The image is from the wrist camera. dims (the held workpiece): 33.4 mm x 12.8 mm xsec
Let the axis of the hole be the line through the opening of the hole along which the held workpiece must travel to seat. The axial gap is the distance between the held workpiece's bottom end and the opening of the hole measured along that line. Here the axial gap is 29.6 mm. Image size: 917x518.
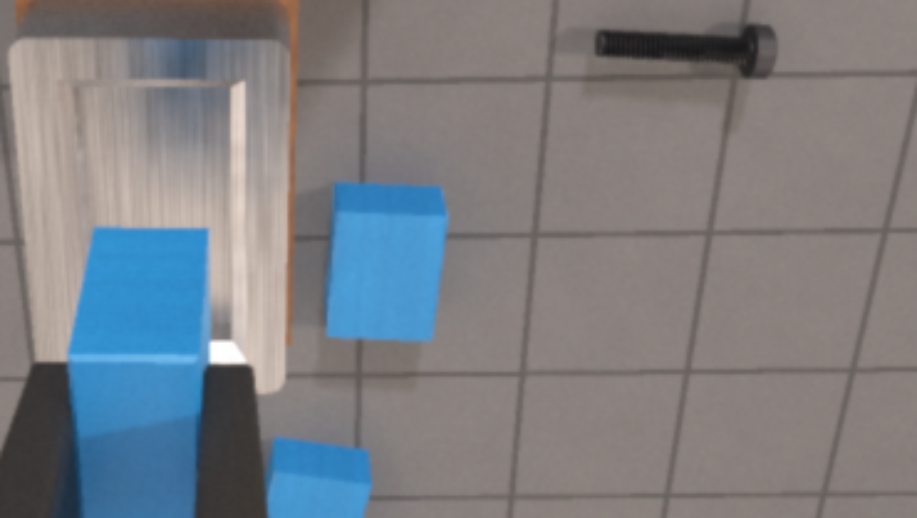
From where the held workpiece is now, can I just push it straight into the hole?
Yes. It's lined up and straight, so guide it straight in.

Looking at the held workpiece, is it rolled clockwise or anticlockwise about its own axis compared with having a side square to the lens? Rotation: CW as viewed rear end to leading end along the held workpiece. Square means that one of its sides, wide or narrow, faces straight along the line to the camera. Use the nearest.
anticlockwise

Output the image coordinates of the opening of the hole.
(155, 228)

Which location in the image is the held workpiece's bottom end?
(156, 346)

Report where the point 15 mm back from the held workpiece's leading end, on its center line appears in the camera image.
(146, 429)

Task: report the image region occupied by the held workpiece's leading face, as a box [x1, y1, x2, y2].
[99, 228, 208, 452]

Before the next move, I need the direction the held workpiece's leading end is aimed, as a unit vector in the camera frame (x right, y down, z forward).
[0.02, -0.49, 0.87]

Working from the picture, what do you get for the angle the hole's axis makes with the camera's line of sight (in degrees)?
32°

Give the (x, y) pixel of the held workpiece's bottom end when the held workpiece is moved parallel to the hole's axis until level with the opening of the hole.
(171, 214)
